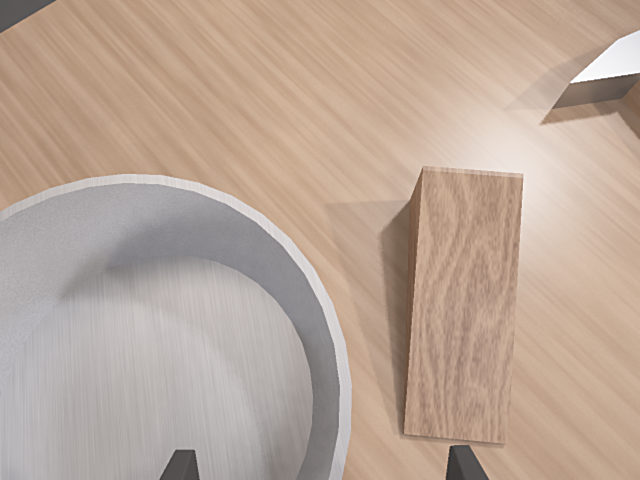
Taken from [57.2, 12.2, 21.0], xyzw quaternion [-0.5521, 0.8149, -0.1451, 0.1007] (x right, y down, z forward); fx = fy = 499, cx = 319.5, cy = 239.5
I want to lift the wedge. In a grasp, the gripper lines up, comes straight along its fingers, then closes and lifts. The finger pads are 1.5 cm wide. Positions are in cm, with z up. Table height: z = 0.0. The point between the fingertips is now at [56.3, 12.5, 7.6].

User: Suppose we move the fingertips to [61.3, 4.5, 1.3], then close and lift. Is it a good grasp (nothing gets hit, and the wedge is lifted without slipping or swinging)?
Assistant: Yes

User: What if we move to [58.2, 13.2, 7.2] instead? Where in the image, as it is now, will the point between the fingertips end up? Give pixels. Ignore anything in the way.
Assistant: [272, 400]
